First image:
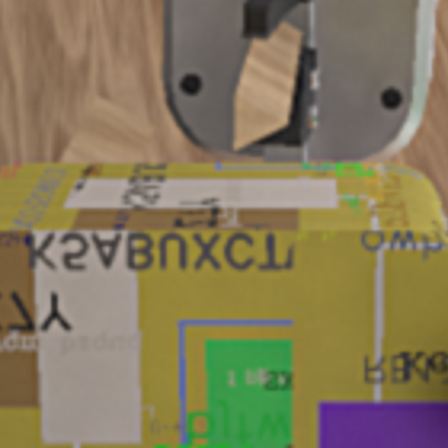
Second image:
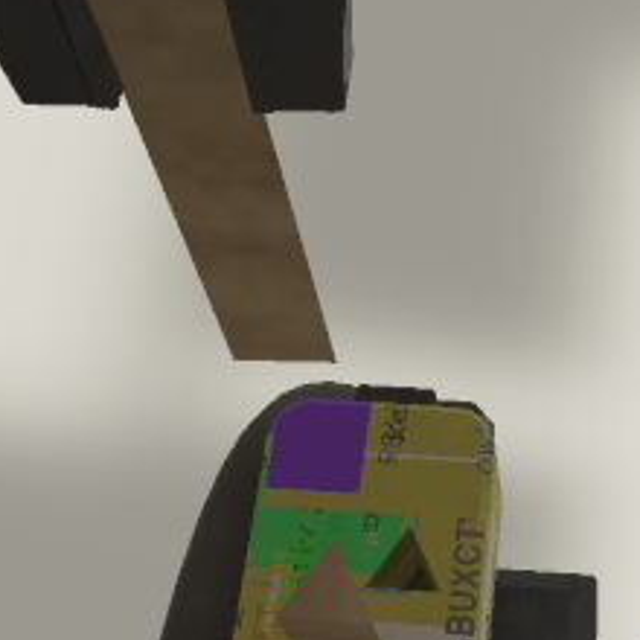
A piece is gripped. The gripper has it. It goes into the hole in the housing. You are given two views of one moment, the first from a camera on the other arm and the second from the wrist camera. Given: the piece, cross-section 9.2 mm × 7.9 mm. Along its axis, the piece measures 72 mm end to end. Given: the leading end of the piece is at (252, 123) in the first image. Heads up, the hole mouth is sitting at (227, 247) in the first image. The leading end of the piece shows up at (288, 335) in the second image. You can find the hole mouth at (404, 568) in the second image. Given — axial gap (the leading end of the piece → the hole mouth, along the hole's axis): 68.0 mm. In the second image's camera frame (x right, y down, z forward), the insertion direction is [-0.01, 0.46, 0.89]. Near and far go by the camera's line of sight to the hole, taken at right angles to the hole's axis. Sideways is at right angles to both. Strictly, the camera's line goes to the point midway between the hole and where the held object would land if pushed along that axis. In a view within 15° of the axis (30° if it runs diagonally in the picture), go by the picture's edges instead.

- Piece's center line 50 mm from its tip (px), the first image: (269, 54)
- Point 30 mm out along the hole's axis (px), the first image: (238, 169)
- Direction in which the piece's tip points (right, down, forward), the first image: [-0.03, 0.26, -0.97]
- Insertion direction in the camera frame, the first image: [0.00, 0.25, -0.97]
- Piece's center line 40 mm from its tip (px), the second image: (199, 68)
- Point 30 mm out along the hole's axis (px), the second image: (377, 487)
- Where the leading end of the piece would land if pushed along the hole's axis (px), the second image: (376, 562)
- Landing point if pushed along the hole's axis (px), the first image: (232, 280)
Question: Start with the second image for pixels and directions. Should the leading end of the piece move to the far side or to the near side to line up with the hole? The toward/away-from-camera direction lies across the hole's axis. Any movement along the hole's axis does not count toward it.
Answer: Near side
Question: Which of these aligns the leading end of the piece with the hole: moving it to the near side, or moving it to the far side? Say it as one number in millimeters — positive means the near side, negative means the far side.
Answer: +2.0
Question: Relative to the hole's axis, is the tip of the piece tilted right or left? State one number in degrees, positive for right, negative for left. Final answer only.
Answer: -1
